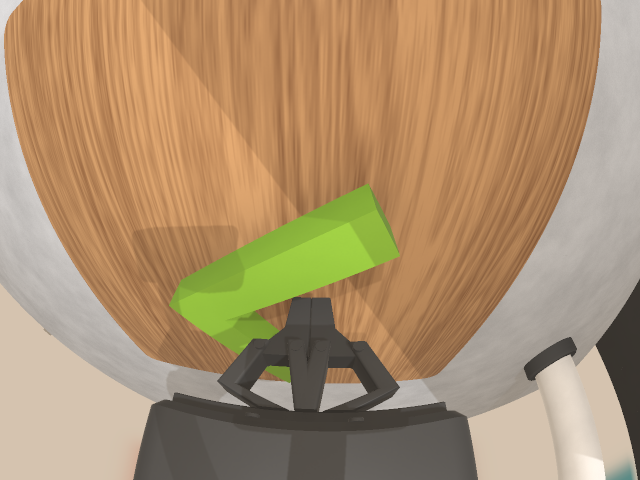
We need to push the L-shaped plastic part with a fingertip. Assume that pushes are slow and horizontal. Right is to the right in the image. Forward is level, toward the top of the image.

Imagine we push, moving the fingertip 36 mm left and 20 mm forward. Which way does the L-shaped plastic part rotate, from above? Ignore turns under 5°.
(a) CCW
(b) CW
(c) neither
a

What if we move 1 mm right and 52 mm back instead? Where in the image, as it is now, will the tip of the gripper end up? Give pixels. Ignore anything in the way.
(314, 351)

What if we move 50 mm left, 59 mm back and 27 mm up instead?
(235, 386)

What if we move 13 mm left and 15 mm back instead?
(288, 320)

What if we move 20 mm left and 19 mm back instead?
(277, 324)

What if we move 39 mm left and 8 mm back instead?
(239, 310)
